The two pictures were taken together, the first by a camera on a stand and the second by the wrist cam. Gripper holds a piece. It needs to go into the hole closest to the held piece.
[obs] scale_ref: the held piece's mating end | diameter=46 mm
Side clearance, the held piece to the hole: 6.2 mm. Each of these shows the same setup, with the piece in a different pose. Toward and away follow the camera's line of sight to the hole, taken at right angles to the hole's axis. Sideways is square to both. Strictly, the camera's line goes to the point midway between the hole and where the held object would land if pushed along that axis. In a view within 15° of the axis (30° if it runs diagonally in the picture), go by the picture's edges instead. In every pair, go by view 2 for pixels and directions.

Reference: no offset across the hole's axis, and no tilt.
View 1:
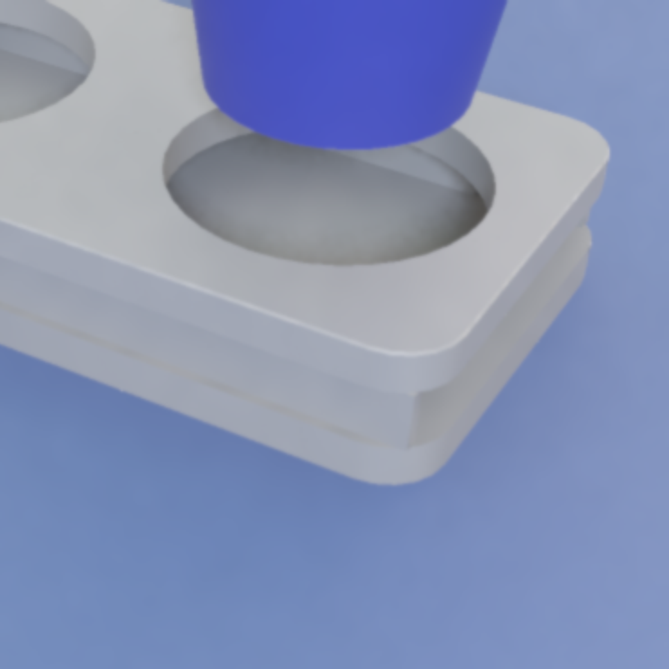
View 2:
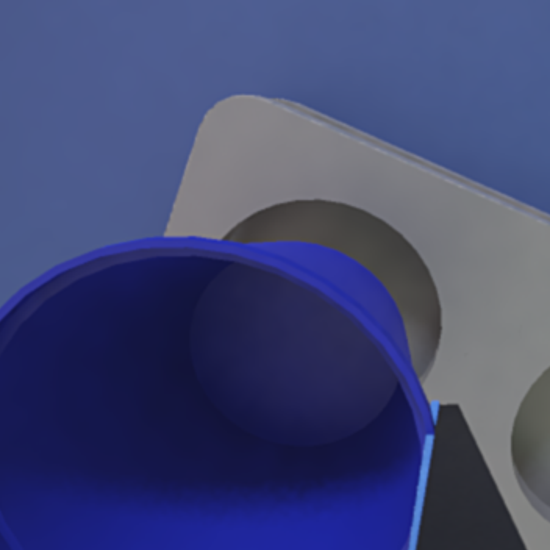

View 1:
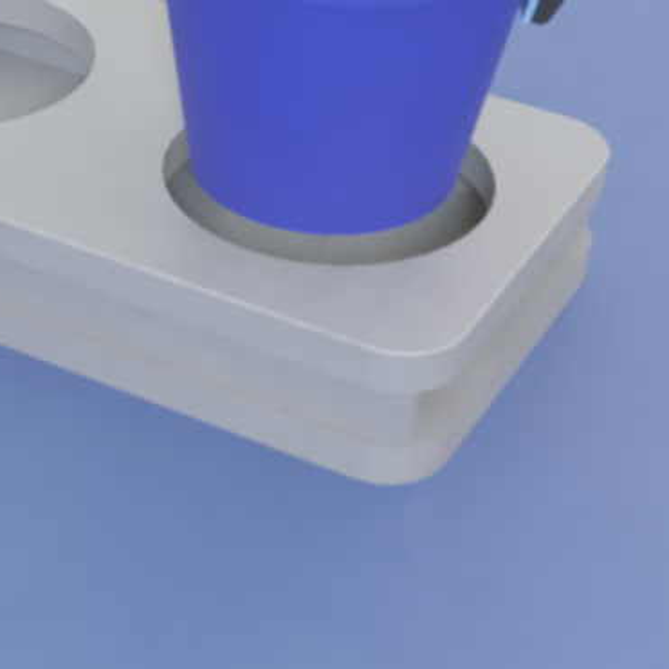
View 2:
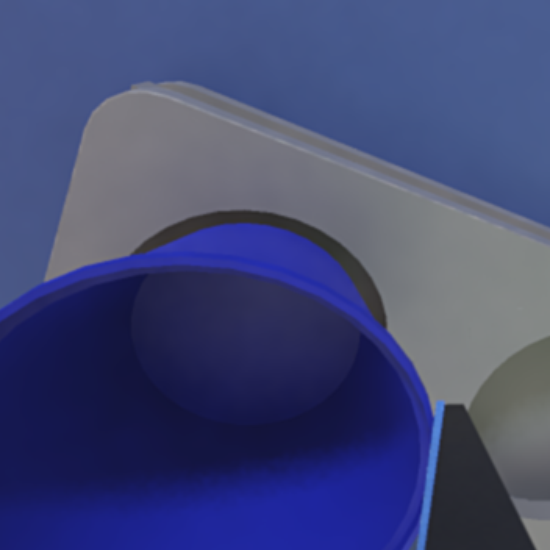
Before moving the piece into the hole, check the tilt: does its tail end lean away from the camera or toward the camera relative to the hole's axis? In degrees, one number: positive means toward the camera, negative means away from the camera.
+0.3

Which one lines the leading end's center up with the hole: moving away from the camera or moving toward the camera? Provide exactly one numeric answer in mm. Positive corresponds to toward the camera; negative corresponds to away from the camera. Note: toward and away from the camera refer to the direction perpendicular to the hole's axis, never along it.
-4.9

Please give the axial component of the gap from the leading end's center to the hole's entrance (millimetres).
5.0

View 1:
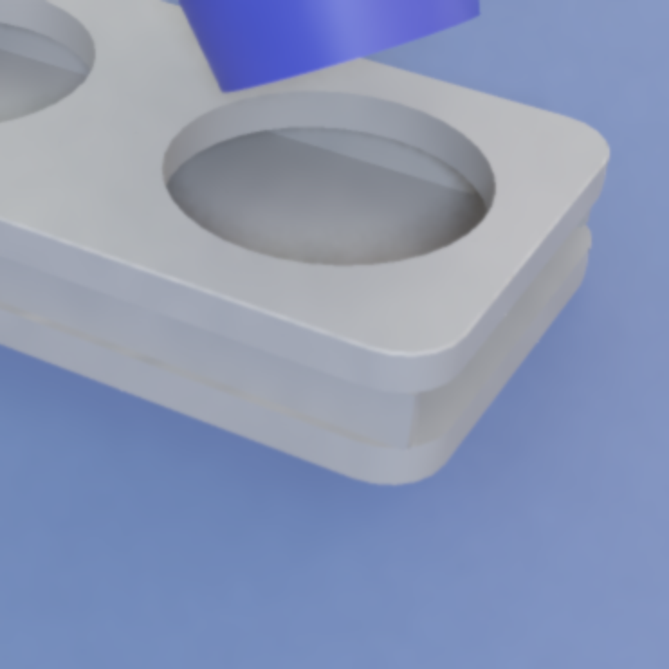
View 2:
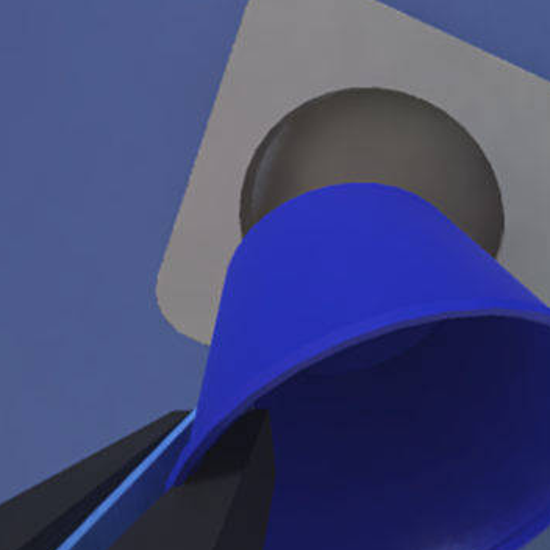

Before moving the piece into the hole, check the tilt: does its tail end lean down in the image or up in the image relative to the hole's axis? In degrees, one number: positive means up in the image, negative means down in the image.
-22.9

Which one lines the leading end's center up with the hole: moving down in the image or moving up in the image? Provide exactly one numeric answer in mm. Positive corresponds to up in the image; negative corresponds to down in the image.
+9.5

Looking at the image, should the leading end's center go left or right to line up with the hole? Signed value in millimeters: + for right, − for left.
+1.7

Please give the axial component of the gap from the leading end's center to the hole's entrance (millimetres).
18.4

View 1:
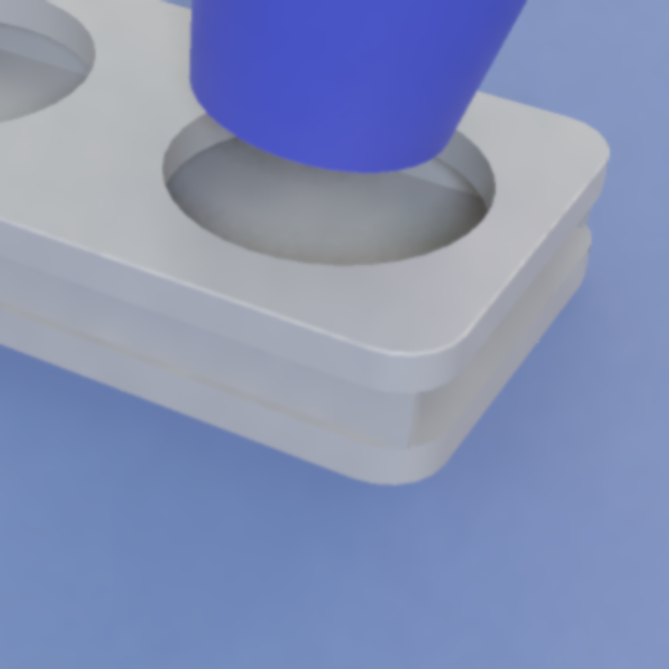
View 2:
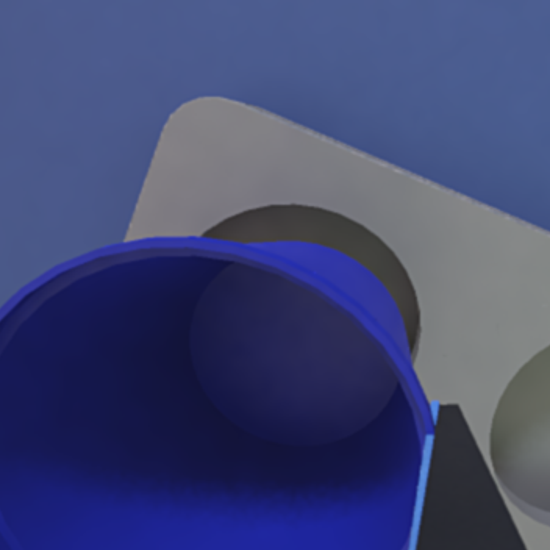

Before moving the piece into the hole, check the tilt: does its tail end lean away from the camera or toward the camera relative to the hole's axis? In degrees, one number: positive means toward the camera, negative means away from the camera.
-4.5

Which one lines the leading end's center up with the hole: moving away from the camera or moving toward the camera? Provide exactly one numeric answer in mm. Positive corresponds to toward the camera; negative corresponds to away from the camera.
-1.3

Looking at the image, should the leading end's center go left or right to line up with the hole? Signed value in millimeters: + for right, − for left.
-2.1

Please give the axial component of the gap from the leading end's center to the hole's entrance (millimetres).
14.5

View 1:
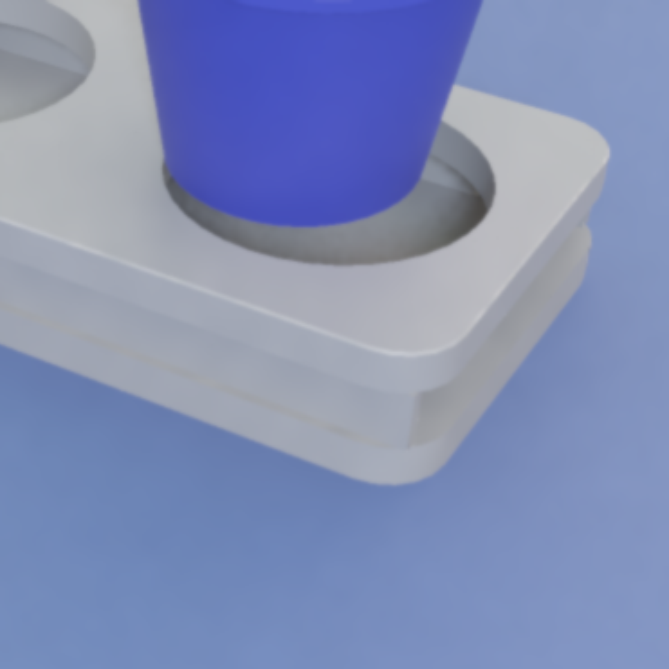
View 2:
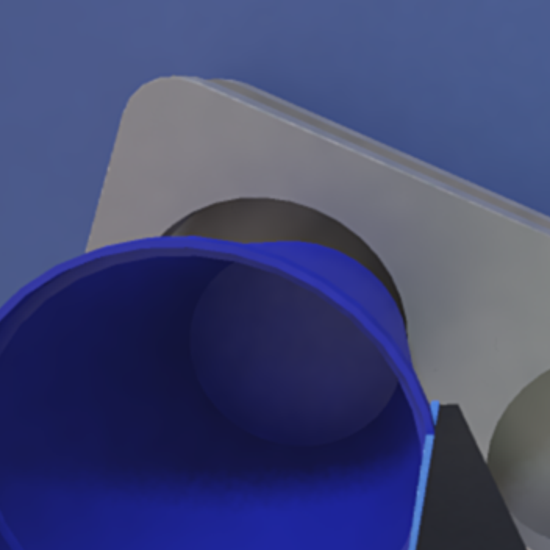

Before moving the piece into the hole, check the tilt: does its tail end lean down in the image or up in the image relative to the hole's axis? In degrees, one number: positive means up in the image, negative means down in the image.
+2.7

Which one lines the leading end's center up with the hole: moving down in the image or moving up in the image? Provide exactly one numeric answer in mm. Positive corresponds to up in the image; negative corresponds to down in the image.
+2.4

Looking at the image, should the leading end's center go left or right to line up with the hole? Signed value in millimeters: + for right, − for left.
-6.4

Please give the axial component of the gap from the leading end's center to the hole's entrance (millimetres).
2.4
